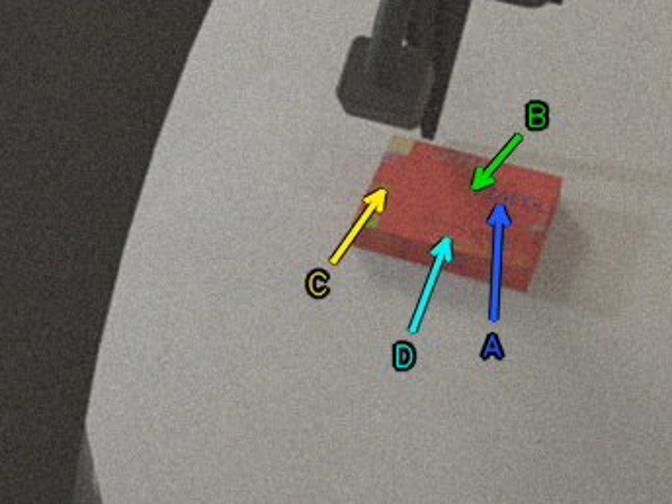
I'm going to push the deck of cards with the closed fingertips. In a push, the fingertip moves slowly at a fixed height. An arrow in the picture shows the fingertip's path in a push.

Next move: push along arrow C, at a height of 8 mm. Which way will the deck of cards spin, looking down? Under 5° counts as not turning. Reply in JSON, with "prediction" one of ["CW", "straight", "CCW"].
{"prediction": "CW"}

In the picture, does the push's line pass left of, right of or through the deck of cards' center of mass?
Left of it

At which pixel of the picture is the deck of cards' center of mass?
(457, 211)

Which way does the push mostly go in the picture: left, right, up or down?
up

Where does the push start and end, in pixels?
From (333, 261) to (382, 192)
